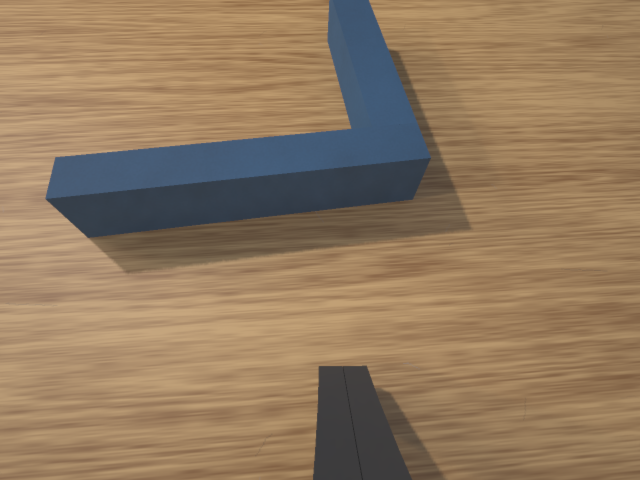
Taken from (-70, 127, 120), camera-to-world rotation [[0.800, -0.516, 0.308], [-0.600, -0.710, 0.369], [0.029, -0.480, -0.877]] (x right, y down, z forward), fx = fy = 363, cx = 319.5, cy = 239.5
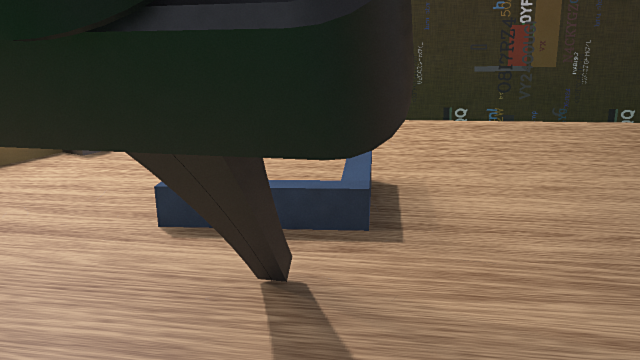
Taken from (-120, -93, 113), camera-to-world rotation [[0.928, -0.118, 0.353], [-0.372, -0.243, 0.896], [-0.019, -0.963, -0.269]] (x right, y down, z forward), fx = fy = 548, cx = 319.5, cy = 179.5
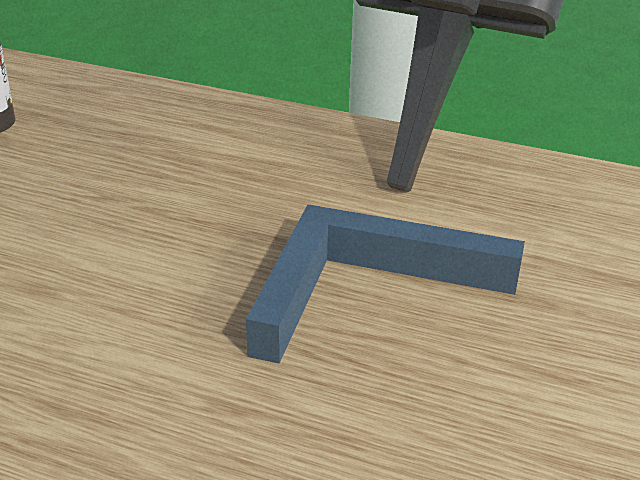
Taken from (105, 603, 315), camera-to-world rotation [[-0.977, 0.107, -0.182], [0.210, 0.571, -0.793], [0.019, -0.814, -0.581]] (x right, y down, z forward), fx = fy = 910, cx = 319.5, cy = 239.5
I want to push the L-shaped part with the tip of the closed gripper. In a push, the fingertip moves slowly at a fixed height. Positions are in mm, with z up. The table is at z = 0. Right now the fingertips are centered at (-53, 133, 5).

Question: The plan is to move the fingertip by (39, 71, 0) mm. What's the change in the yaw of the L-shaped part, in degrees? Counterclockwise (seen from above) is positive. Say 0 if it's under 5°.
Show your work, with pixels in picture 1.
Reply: The push goes from (341, 382) to (307, 170).
In picture 1, it goes mostly up.
The center of mass is at (304, 130). Projected to the push's height, it's at (304, 144).
The push's line passes through the center of mass.
Pushing up, through the center of mass, slides it with almost no turn.
Answer: 0

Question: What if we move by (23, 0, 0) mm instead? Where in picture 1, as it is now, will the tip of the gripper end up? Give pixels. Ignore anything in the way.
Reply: (397, 337)

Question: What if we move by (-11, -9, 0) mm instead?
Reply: (330, 434)
